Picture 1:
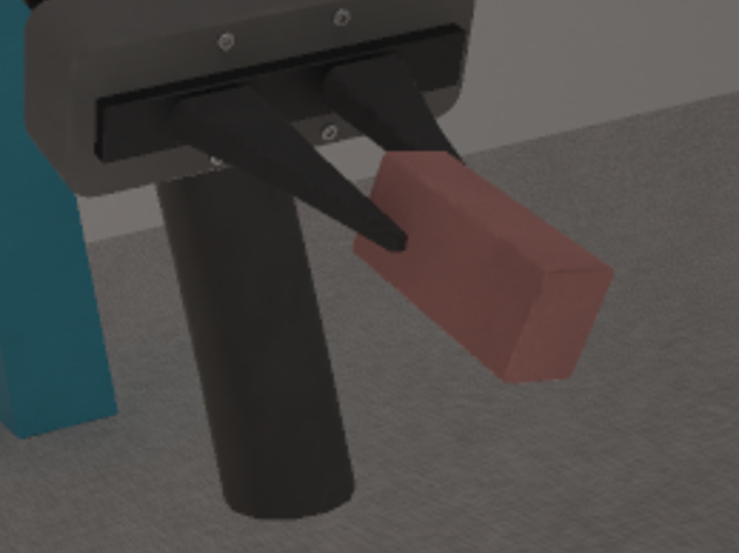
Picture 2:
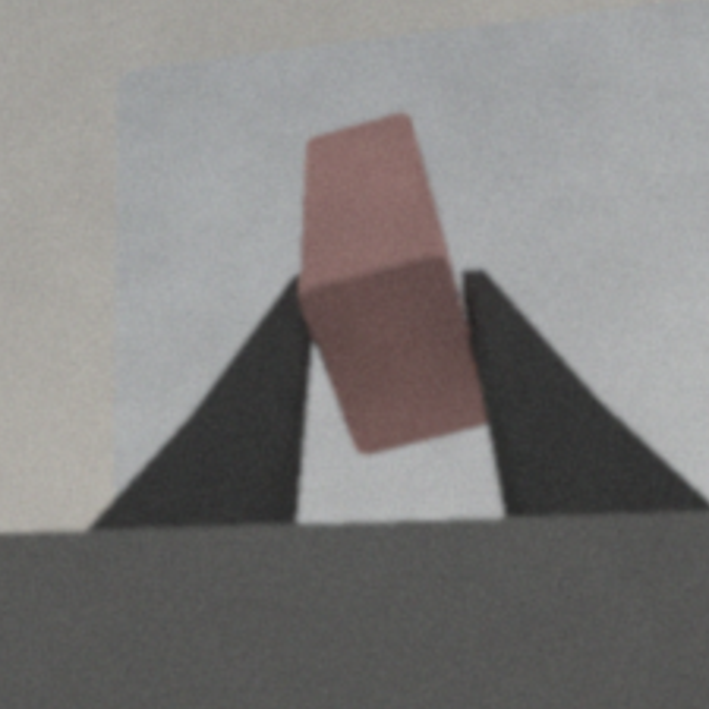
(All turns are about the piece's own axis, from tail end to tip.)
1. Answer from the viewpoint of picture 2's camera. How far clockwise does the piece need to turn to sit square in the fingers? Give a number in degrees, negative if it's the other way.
14
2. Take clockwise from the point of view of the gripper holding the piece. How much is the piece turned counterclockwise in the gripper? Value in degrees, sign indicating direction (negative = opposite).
14
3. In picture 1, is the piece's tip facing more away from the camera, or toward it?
Toward
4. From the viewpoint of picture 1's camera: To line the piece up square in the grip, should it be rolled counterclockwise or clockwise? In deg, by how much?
Counterclockwise, 14 deg
